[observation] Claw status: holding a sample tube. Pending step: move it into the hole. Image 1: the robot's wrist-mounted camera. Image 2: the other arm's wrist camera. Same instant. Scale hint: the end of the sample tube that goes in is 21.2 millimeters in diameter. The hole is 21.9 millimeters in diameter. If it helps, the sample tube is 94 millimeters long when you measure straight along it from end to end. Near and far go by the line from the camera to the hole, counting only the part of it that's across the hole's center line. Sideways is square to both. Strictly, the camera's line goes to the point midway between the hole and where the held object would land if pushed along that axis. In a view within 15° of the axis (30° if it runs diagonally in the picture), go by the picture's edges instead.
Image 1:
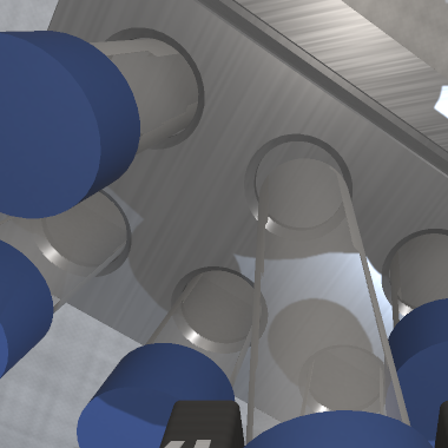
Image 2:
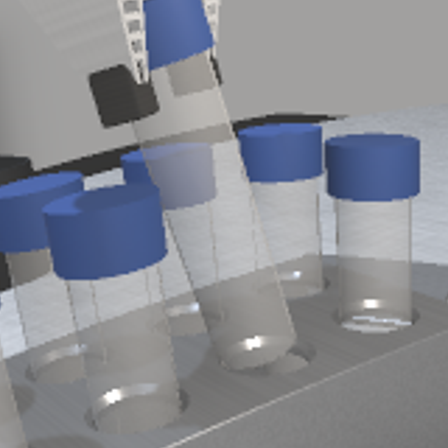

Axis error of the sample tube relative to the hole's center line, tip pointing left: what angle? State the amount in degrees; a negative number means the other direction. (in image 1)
12
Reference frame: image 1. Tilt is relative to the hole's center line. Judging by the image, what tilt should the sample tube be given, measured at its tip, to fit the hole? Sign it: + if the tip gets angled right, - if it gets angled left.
12°
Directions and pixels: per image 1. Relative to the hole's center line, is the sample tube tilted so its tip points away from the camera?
no
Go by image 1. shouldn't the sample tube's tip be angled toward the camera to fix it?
no
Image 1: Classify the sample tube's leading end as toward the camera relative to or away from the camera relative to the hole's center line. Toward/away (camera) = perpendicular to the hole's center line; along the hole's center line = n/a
away
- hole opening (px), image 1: [298, 189]
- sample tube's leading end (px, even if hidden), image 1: [304, 200]
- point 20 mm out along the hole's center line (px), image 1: [286, 215]
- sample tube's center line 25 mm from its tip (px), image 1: [309, 254]
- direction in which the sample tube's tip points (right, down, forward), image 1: [-0.10, -0.55, 0.83]
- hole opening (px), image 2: [267, 354]
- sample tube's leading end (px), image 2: [257, 349]
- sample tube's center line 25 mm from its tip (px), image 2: [229, 266]
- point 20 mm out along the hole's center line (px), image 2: [261, 284]
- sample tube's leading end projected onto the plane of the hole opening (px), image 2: [258, 357]
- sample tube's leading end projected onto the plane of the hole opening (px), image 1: [305, 197]
